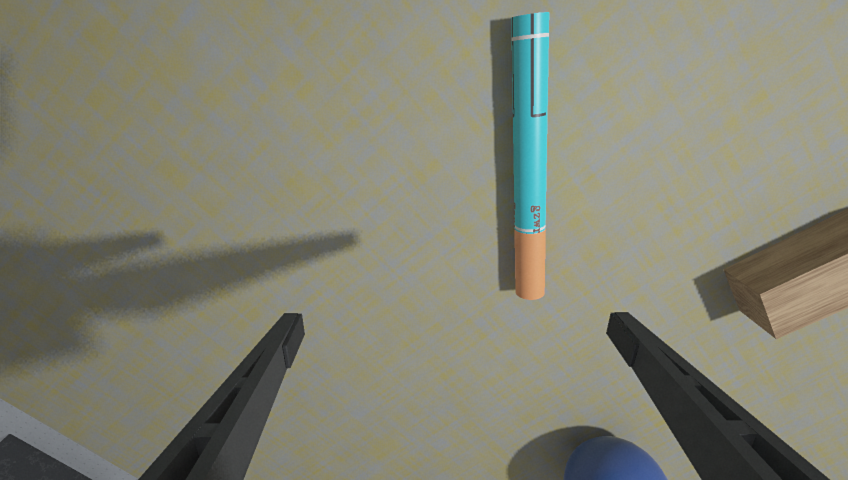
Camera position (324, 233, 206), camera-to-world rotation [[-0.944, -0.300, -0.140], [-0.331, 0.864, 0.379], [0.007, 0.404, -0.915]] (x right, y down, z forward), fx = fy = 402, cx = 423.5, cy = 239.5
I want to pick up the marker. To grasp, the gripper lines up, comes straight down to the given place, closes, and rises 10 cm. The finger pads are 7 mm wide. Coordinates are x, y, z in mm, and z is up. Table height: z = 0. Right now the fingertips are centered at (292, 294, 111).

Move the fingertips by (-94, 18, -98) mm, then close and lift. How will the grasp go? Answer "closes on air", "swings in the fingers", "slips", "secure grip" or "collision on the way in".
slips

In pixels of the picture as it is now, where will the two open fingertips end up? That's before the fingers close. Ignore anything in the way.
(508, 290) and (663, 289)

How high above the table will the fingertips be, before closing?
12 mm
